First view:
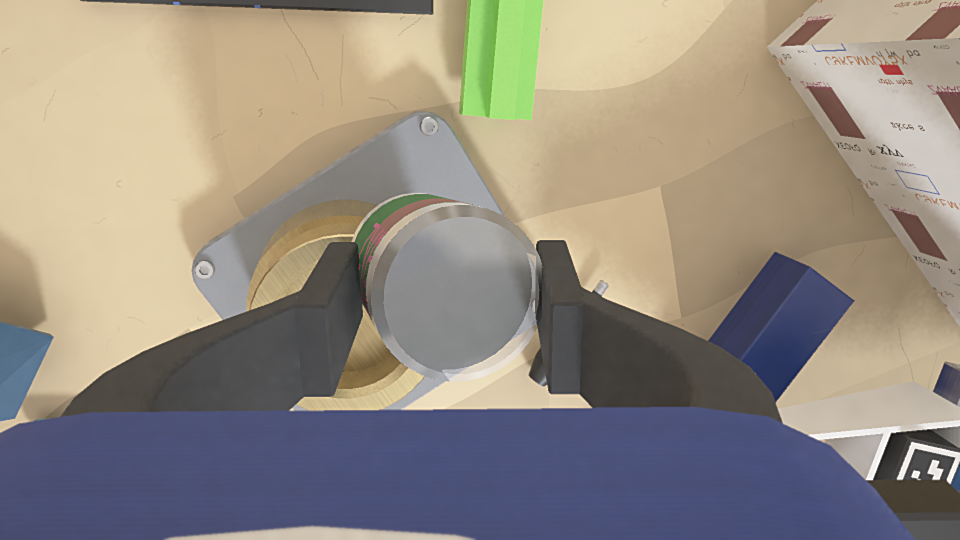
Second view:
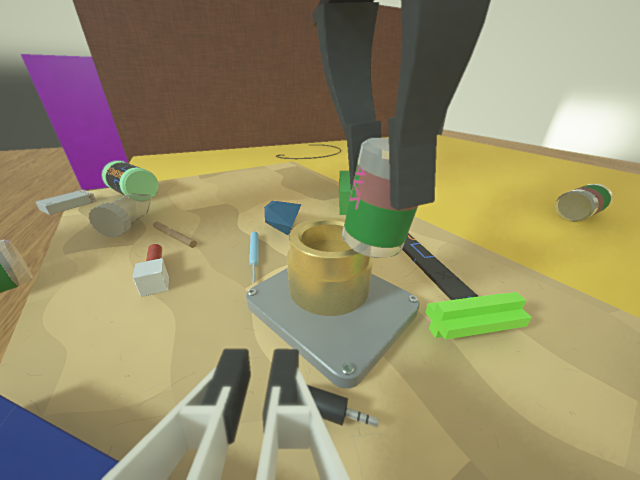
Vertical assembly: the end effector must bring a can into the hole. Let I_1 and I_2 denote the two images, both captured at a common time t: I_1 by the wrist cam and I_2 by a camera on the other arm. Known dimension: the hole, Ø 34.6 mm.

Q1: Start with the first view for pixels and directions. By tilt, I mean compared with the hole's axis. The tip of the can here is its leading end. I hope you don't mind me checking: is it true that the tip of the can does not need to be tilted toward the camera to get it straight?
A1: No
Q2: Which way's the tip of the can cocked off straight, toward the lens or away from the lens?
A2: Away
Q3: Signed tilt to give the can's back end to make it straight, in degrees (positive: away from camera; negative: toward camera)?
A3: +6°
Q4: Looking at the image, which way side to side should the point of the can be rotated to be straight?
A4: Right
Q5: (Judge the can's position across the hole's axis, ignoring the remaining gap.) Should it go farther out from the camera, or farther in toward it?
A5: Farther out from the camera, 15.8 mm.
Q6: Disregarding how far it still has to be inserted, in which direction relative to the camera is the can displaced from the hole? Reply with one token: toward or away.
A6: toward
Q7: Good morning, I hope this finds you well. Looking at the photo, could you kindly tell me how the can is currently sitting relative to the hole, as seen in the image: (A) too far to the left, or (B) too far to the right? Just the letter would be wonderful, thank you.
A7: B
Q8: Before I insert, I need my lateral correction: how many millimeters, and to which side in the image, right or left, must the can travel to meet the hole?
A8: 19.3 mm, left
